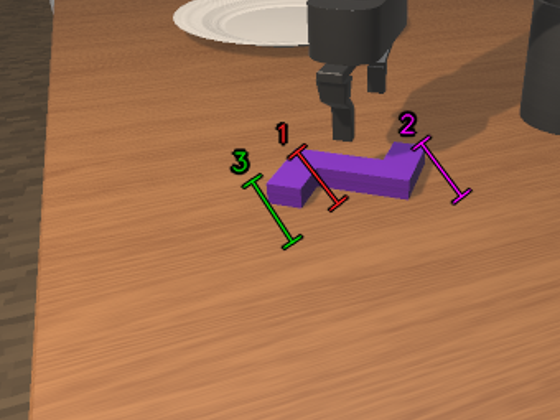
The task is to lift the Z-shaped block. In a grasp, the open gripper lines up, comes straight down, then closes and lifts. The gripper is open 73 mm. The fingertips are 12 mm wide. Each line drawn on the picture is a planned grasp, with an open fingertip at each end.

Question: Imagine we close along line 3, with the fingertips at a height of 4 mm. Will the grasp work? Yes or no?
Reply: No
